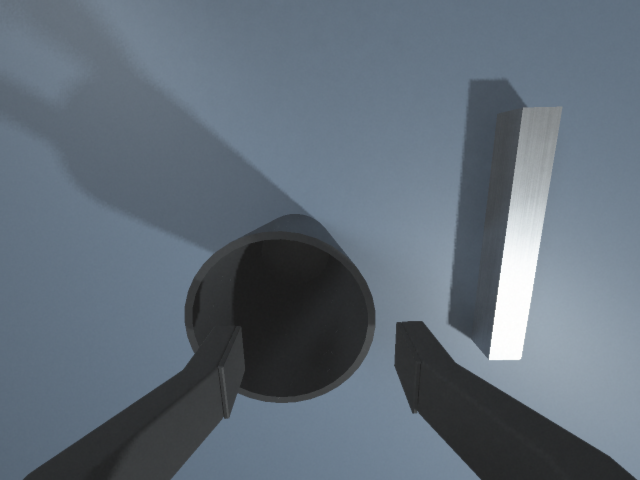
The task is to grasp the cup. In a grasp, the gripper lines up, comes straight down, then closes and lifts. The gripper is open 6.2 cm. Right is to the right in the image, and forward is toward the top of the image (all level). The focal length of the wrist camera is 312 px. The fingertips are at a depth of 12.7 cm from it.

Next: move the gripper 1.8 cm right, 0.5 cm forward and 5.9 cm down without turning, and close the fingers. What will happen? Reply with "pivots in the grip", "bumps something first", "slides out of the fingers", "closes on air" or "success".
success

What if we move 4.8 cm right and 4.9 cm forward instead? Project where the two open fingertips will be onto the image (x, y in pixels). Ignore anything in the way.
(364, 231) and (531, 227)

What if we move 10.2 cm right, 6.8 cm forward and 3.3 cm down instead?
(471, 173) and (605, 170)
